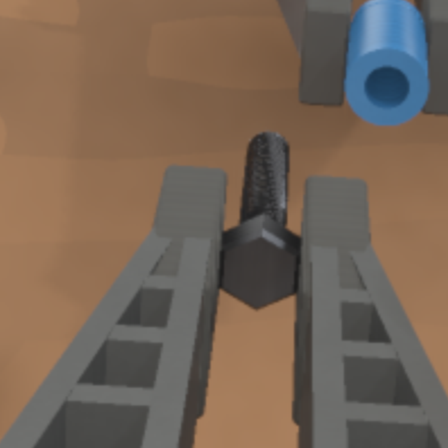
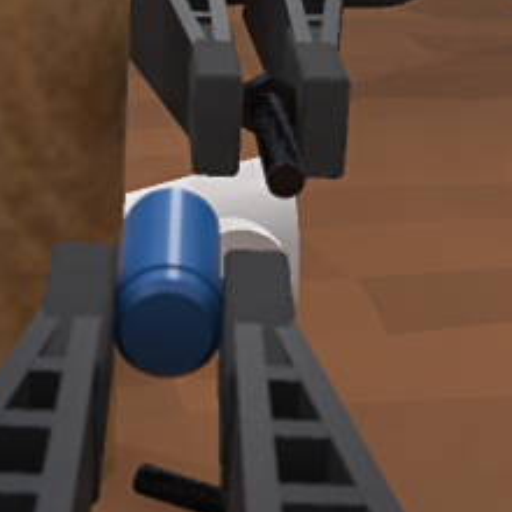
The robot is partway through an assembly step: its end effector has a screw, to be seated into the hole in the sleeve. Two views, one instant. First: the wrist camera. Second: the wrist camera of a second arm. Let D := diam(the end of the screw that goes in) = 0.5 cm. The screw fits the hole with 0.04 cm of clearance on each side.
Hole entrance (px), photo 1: (386, 87)
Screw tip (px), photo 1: (268, 150)
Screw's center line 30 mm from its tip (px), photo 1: (259, 268)
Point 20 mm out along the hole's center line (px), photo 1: (386, 146)
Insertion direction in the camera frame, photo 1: [0.03, -0.36, 0.93]
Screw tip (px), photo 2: (285, 180)
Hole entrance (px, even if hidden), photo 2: (171, 233)
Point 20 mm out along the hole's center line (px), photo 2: (174, 167)
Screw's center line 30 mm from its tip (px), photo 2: (265, 102)
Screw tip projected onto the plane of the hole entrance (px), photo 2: (294, 250)
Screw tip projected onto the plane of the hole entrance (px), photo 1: (280, 89)

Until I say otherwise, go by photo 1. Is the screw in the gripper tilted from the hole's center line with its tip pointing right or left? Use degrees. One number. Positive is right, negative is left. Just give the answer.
-3

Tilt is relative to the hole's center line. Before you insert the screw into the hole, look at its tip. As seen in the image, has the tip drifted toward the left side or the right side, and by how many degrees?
The left side, 3 degrees

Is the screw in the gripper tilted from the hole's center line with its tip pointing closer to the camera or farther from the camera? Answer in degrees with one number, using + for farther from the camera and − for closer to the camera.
0

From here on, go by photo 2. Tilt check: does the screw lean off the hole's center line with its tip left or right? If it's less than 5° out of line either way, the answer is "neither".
neither

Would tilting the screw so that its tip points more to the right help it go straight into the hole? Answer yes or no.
no
